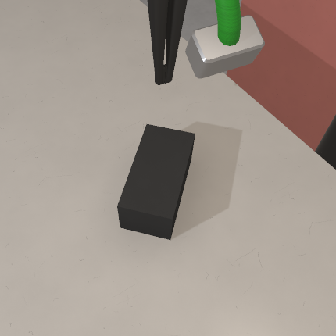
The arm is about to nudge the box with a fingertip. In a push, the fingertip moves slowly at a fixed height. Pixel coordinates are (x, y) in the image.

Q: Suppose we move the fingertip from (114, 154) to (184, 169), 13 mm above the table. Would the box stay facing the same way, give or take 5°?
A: No.
